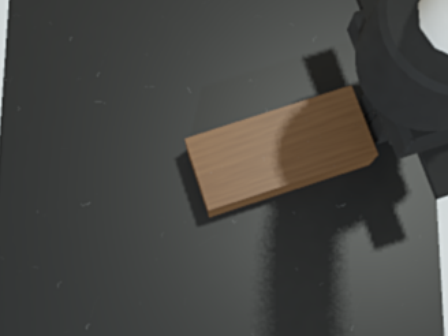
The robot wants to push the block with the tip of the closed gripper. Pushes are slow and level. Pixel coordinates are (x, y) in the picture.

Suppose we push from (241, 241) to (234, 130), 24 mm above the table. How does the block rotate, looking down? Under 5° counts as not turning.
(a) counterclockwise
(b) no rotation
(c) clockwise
c
